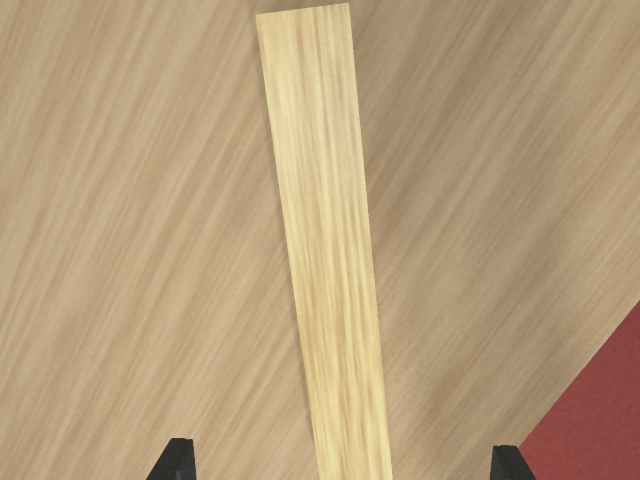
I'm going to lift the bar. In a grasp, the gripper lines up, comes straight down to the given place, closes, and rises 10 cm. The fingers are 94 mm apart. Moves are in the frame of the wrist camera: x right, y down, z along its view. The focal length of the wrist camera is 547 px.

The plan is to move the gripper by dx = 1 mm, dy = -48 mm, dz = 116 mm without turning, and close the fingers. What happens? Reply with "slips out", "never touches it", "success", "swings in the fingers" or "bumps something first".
never touches it
